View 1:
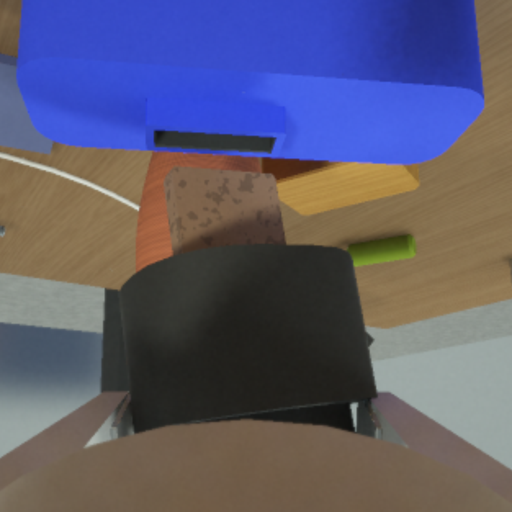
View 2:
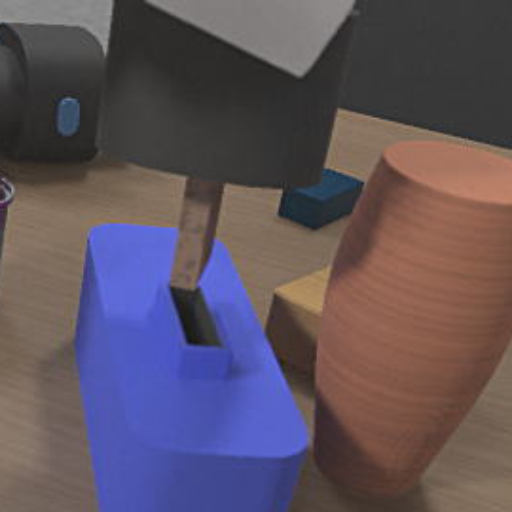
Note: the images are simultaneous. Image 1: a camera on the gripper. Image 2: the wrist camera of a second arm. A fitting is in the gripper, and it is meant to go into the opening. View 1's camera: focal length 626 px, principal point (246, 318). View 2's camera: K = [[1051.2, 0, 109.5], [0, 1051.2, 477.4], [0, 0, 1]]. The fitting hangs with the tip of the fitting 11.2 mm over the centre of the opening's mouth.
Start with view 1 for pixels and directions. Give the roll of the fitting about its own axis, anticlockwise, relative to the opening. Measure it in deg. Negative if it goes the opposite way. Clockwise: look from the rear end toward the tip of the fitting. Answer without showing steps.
-19
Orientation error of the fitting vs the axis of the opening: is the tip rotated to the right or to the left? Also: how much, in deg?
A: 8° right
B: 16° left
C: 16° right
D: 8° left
D
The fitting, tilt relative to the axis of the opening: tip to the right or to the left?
left
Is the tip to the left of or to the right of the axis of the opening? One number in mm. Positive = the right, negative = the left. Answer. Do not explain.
1.5
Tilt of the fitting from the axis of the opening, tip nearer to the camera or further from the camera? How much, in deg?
1° nearer
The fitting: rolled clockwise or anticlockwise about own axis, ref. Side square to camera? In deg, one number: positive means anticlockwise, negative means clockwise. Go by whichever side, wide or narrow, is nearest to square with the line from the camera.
-28
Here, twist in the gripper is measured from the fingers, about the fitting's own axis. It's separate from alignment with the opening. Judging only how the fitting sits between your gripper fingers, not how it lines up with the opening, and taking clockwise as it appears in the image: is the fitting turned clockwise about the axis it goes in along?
Yes
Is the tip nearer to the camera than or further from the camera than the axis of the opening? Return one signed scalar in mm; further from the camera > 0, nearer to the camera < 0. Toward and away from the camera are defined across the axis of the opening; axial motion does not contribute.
-2.7
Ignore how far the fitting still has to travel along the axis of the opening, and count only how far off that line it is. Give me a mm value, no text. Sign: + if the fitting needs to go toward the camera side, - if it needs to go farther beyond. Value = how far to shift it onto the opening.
-2.7
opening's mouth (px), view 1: (214, 142)
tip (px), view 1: (220, 175)
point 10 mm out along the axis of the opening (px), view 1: (214, 175)
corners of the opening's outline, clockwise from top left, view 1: (155, 130), (275, 138), (269, 152), (155, 146)
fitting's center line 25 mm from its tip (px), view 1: (233, 263)
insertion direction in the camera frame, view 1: [-0.01, -0.98, 0.22]
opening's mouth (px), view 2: (194, 314)
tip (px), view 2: (190, 272)
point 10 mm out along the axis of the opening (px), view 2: (201, 279)
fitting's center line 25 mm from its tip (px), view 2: (208, 173)
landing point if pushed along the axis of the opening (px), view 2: (182, 311)
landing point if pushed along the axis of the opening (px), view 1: (220, 137)
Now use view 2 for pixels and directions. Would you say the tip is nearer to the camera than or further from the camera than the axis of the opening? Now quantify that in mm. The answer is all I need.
0.5 mm further
